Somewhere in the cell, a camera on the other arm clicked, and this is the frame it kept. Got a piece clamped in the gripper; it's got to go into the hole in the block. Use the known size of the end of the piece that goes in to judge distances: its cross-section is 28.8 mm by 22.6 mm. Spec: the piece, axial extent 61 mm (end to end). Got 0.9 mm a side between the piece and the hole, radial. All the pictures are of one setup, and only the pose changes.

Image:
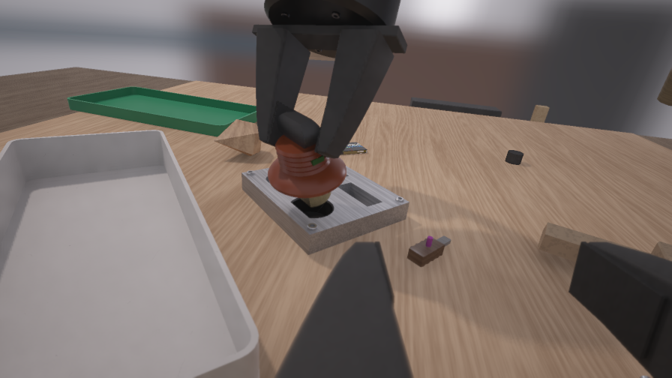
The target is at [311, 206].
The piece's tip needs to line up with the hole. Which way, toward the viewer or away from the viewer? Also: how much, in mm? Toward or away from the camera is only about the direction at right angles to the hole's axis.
toward, 0.3 mm

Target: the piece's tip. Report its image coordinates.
[311, 195]

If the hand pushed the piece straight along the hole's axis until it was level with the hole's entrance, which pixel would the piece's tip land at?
[310, 206]

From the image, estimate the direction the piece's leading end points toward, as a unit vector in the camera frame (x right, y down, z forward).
[0.10, 0.79, 0.60]

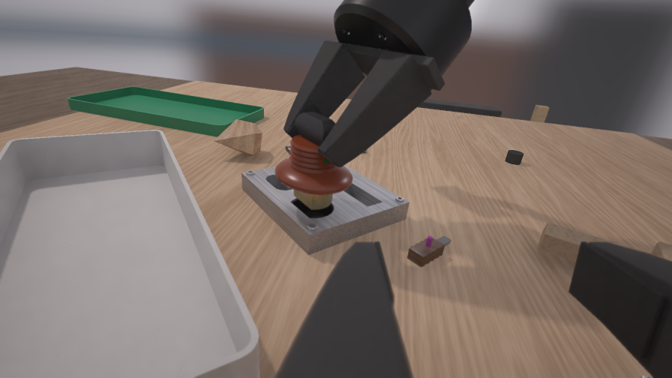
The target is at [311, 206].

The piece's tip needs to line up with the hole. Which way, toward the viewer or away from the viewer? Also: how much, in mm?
0.0 mm

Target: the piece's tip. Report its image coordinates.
[312, 200]

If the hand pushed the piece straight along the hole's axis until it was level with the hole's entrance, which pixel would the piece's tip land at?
[311, 206]

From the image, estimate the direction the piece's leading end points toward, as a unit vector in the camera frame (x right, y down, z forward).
[-0.09, 0.89, 0.44]

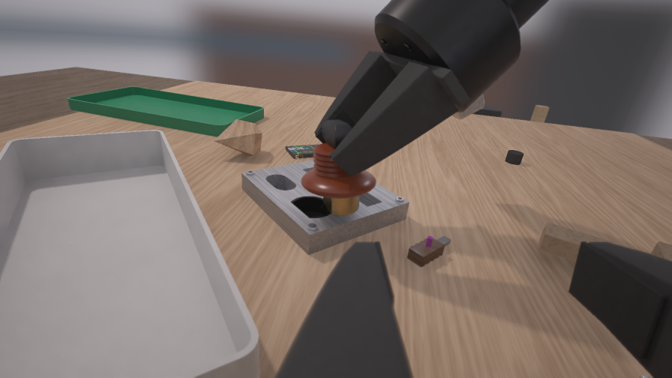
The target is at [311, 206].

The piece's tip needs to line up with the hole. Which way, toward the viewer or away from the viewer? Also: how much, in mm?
away, 3.0 mm

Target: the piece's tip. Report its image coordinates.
[338, 208]

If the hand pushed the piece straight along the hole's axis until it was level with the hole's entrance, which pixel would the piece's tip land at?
[338, 210]

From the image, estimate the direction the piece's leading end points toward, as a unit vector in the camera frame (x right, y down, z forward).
[0.02, 0.94, 0.34]

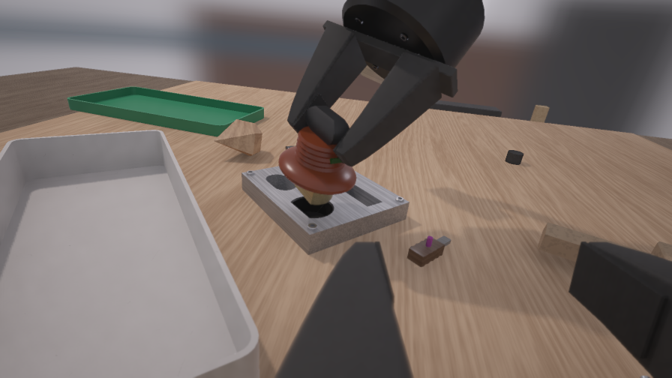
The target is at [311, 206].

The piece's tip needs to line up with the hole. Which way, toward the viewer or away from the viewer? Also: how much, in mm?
away, 0.2 mm

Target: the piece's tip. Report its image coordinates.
[312, 193]

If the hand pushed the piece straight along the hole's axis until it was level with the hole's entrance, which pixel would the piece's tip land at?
[311, 206]

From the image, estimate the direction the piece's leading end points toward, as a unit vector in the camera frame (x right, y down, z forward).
[-0.22, 0.82, 0.54]
